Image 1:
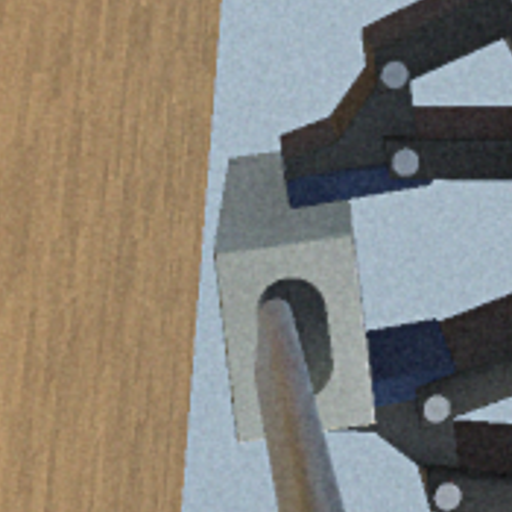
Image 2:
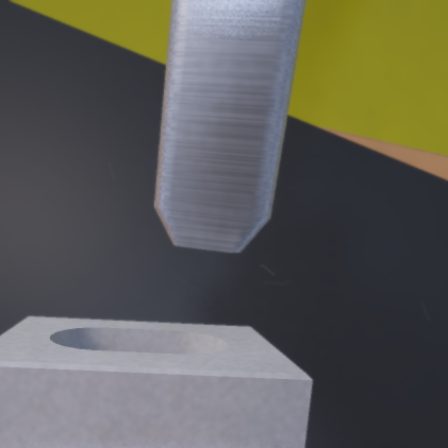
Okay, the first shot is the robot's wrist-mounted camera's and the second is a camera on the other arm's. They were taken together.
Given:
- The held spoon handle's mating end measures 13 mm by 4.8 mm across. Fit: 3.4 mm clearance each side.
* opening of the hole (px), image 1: [294, 339]
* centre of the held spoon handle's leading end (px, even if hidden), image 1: [270, 331]
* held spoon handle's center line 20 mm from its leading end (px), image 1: [285, 402]
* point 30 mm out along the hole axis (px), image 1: [293, 459]
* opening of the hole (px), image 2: [139, 339]
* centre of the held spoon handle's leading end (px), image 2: [206, 247]
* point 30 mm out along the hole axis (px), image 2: [153, 46]
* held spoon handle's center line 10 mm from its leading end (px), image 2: [218, 155]
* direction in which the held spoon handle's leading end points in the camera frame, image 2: [-0.09, 0.95, 0.31]
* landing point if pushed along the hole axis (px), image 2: [200, 337]
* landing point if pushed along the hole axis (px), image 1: [271, 296]

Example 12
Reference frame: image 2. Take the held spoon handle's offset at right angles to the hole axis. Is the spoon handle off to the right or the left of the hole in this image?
The right

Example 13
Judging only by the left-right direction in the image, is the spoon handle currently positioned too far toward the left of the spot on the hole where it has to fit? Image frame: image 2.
No

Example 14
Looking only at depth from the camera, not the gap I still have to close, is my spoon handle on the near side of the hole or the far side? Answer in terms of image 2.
It's on the far side.

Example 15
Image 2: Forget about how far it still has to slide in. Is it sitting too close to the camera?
No

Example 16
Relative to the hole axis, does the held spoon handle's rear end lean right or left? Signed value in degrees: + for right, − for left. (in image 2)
2.5

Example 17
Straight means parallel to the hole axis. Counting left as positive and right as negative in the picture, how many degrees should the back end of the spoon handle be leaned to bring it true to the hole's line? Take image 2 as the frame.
2.5°

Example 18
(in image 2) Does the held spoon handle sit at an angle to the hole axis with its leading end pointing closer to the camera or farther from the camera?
farther

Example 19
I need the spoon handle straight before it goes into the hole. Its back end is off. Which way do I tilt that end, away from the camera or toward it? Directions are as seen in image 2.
Away from the camera.

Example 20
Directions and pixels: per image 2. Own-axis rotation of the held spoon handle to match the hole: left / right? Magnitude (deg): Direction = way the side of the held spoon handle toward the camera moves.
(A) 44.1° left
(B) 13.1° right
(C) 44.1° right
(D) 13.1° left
B

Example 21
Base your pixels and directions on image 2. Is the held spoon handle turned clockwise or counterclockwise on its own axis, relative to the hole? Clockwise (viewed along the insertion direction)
clockwise
